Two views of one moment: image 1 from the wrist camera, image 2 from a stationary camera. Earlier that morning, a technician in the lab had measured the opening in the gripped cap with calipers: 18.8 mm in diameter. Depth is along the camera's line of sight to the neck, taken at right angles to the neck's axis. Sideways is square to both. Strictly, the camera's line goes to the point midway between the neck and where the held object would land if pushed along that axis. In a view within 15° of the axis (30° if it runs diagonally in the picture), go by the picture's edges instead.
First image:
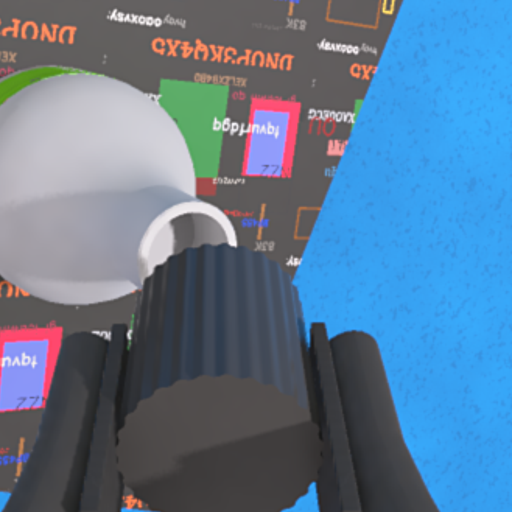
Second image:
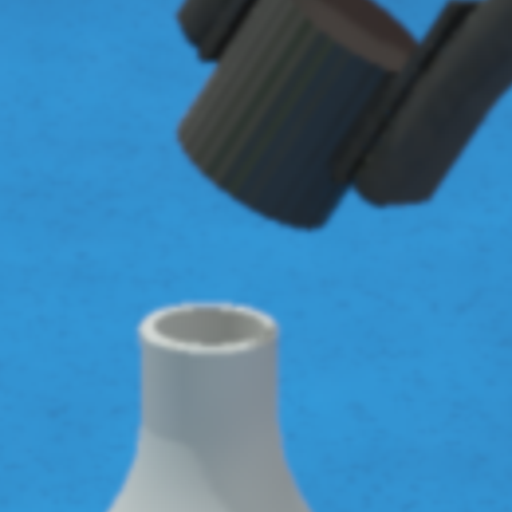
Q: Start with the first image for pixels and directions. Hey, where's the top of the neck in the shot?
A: (189, 256)
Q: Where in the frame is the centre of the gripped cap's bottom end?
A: (218, 314)
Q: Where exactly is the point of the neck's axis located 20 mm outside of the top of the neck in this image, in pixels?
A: (251, 295)
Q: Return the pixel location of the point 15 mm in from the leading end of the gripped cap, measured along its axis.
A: (218, 389)
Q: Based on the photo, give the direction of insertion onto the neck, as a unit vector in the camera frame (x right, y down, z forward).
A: [-0.47, -0.18, 0.87]
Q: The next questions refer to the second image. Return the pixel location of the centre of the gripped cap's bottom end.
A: (251, 175)
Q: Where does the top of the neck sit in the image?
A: (209, 326)
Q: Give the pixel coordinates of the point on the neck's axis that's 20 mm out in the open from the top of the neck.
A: (208, 182)
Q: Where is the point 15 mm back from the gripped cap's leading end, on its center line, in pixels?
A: (311, 85)
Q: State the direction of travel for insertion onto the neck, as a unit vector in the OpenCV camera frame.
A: [-0.06, 0.89, 0.45]
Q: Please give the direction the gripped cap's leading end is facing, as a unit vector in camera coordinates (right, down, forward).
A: [-0.57, 0.72, 0.38]
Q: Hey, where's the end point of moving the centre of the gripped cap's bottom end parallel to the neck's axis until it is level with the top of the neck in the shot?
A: (252, 336)
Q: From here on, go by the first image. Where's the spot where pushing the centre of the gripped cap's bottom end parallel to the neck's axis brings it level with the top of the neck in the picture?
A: (152, 267)
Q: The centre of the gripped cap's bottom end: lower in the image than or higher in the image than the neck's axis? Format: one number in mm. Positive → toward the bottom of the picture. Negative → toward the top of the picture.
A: 4.7
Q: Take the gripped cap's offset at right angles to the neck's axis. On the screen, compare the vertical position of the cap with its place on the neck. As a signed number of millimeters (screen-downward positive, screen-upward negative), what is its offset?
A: +4.7 mm
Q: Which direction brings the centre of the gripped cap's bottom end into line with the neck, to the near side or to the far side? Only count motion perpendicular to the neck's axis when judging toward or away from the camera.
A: far side
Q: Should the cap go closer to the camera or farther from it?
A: Farther
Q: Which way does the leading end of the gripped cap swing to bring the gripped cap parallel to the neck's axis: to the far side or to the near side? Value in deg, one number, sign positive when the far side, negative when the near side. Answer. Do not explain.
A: -13.1
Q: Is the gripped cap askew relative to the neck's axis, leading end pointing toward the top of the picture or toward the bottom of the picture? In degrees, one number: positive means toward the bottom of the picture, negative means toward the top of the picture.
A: -28.7
